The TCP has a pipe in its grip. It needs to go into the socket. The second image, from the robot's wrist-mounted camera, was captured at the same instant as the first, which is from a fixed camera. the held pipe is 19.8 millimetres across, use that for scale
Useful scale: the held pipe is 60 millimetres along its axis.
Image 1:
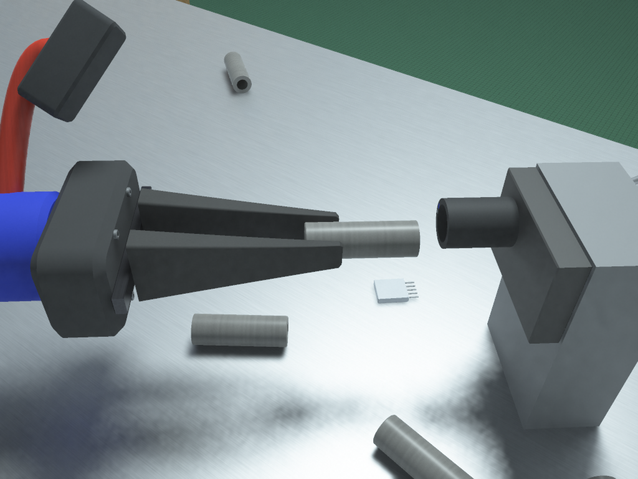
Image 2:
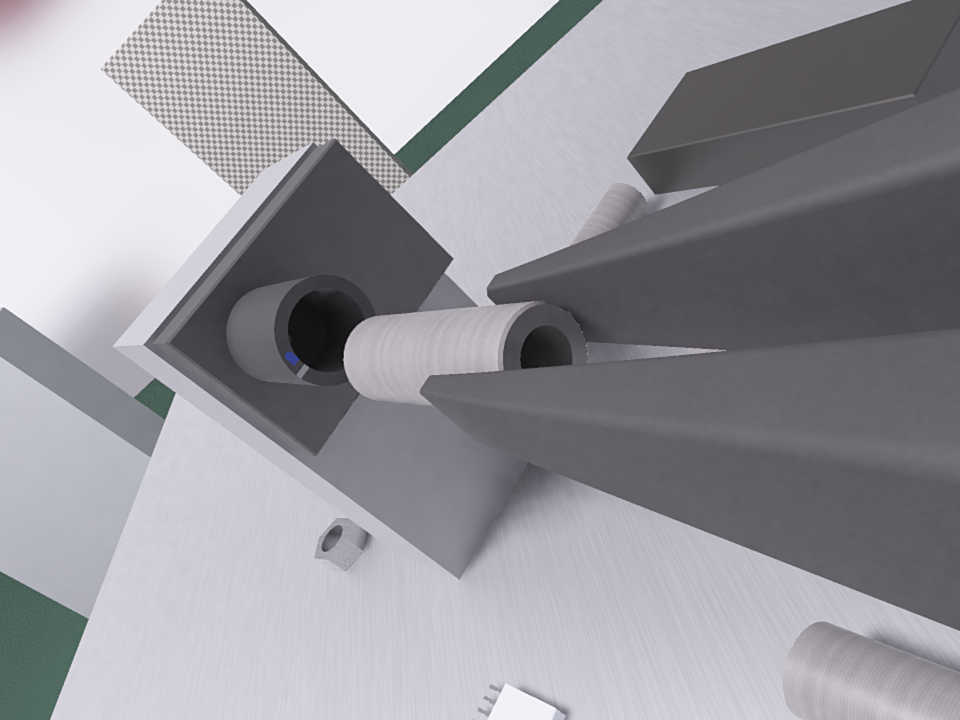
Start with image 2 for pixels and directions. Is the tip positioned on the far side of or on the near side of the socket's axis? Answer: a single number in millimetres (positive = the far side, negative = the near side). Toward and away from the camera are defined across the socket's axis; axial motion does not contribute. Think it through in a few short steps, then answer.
Image 2: tip at [382, 358], socket at [328, 330]
Image 1: tip at [416, 238], socket at [442, 223]
Let g be the gap along the axis, d the offset away from image 2's camera, and s the offset downward in image 2
s ≈ 6.9 mm
In image 2 it looks 12.0 mm out along the axis: 0.4 g + 0.91 d - 0.04 s = 12.0
In image 1 it looks 13.8 mm out along the axis: 0.97 g + 0.25 s = 13.8
Solving: g = 12.4 mm, d = 8.0 mm
Answer: 8.0
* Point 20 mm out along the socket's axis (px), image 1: [404, 224]
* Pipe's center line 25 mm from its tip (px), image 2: [439, 358]
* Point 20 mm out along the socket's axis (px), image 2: [365, 327]
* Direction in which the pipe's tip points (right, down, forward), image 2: [-0.57, 0.00, 0.82]
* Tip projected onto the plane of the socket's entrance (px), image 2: [359, 358]
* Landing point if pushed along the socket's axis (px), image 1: [439, 238]
